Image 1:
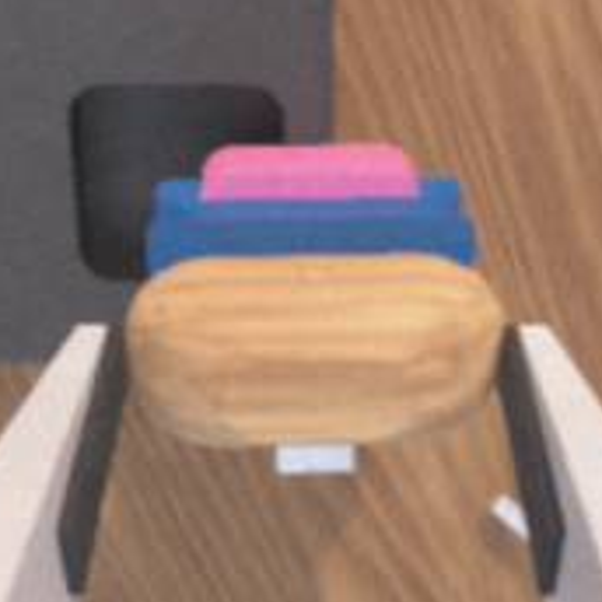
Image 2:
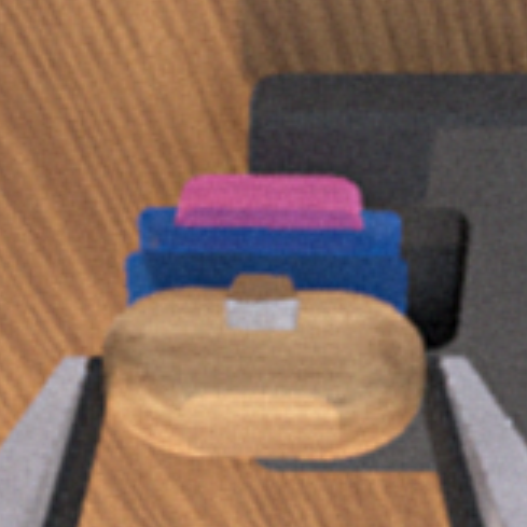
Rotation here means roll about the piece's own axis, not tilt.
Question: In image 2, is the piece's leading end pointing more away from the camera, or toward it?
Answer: Away
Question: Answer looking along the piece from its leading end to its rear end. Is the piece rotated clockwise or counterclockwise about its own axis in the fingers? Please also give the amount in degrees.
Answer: 0 degrees
